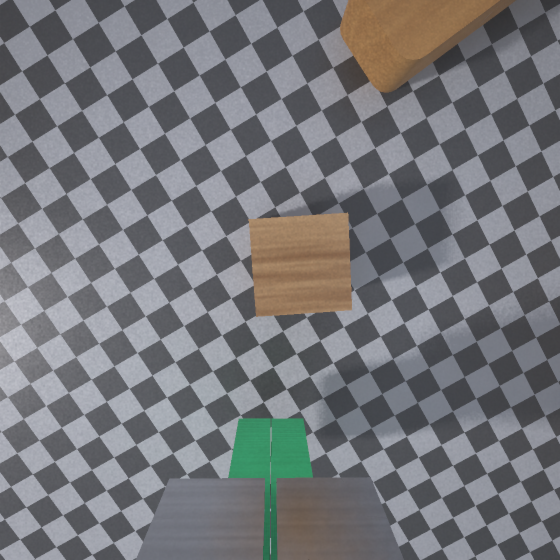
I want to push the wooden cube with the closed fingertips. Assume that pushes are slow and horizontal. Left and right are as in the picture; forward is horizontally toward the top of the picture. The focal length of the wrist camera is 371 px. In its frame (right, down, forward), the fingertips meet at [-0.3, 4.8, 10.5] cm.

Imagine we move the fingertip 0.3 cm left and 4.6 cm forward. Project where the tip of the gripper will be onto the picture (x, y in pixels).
[258, 290]

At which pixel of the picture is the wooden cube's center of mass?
[297, 261]

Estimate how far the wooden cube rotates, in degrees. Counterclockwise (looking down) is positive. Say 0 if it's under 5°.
-19
